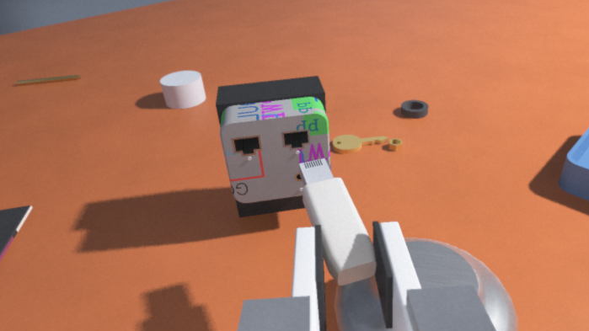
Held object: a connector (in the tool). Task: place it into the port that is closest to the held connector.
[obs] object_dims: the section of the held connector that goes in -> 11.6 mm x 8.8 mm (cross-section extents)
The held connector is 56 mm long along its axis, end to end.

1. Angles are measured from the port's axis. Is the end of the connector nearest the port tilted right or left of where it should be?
left
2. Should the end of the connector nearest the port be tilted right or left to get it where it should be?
right
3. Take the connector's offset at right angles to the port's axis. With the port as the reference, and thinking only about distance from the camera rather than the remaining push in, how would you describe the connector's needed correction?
Further from the camera
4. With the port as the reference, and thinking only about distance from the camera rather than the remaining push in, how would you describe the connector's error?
Closer to the camera than the target
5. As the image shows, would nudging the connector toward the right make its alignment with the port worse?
Yes
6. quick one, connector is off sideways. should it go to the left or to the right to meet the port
to the left
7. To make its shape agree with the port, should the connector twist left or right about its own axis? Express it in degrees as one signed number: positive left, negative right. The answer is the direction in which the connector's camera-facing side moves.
0.4
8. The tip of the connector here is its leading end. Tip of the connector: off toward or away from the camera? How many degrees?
Toward, 11.2°
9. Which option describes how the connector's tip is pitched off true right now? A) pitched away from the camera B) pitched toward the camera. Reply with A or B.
B
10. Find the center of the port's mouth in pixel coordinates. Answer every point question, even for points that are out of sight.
(296, 138)
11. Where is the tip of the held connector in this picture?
(312, 166)
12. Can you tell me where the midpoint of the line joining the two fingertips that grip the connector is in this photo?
(347, 246)
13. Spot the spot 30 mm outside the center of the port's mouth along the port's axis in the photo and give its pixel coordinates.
(303, 171)
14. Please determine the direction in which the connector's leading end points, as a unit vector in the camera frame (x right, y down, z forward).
[-0.30, -0.64, 0.70]
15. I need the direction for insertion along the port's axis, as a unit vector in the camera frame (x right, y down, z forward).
[-0.17, -0.52, 0.84]
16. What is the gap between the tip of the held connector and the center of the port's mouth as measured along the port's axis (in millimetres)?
31 mm
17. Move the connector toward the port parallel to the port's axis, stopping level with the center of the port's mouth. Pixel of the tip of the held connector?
(303, 131)
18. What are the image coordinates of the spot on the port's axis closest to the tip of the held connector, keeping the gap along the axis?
(303, 173)
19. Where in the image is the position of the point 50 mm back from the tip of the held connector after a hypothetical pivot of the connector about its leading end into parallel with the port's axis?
(332, 247)
